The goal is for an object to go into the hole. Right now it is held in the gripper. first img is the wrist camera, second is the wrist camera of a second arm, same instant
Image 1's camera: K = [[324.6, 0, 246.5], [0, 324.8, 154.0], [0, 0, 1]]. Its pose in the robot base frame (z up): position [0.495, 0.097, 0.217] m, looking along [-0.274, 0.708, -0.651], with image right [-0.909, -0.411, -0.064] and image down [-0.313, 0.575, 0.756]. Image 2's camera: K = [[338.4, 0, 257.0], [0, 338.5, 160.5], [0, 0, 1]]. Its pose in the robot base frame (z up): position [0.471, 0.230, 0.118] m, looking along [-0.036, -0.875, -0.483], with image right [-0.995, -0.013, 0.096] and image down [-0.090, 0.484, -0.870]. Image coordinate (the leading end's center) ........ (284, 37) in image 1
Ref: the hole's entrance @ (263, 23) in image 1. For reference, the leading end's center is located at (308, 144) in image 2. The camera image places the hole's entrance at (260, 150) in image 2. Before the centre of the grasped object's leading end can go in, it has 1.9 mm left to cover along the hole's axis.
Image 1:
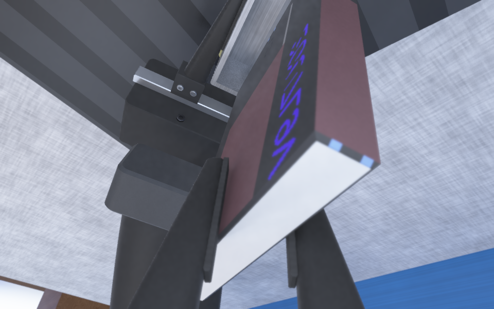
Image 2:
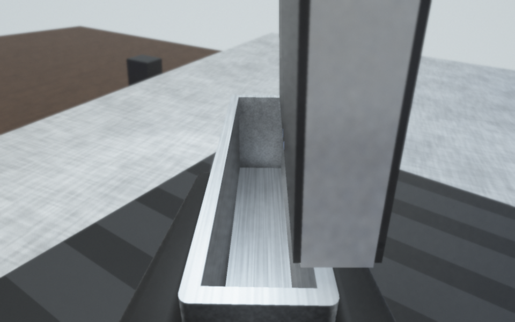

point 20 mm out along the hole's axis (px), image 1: (257, 46)
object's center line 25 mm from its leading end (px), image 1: (278, 67)
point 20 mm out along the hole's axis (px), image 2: (261, 62)
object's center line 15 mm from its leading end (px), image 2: (311, 78)
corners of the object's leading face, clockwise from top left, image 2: (281, 95), (312, 94), (374, 265), (298, 265)
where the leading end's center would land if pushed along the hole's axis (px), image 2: (307, 151)
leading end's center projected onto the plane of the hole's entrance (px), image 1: (284, 35)
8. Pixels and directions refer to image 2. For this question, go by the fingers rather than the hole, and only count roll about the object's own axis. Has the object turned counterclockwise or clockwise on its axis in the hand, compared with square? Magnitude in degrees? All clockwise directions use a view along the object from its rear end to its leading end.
clockwise, 25°
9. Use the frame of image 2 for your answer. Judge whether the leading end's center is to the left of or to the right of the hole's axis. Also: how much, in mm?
right, 10.7 mm
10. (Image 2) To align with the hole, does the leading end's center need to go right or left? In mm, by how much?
left, 10.7 mm
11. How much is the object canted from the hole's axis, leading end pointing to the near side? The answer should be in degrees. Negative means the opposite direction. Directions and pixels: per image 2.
0
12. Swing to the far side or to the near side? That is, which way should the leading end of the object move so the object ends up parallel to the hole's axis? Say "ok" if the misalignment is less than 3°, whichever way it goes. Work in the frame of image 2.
ok
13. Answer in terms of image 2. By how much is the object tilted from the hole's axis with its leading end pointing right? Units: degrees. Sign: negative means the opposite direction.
2
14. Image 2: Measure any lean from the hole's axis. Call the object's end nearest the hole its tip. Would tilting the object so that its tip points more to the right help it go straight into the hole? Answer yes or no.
no
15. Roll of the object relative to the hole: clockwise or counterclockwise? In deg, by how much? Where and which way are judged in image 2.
clockwise, 1°
